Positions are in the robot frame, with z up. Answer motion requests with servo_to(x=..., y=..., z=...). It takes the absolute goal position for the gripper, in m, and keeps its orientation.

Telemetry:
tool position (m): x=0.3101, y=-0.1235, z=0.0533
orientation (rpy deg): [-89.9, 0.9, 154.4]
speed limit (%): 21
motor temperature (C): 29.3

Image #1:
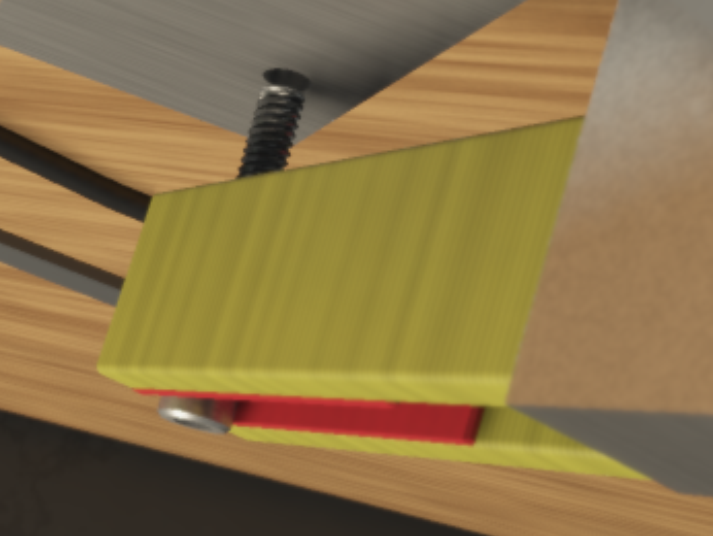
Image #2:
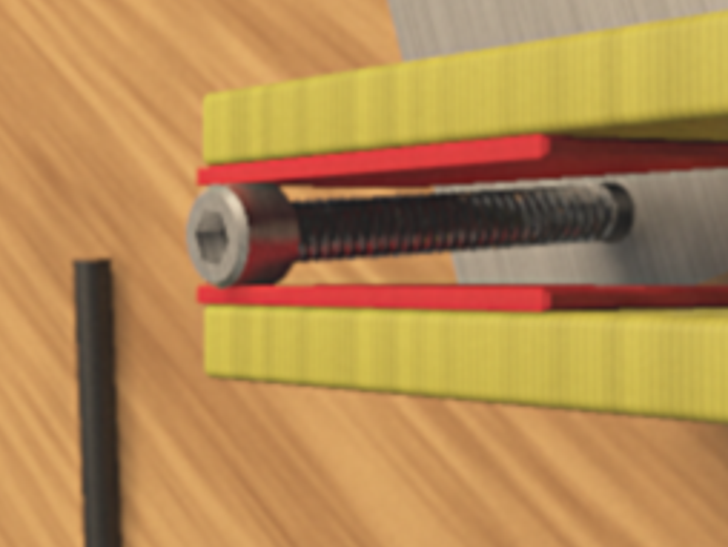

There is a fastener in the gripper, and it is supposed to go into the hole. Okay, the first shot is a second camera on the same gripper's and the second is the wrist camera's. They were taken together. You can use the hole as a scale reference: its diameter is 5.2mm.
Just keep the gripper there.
servo_to(x=0.3101, y=-0.1235, z=0.0533)
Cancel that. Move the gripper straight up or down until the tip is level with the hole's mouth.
servo_to(x=0.3101, y=-0.1235, z=0.0516)
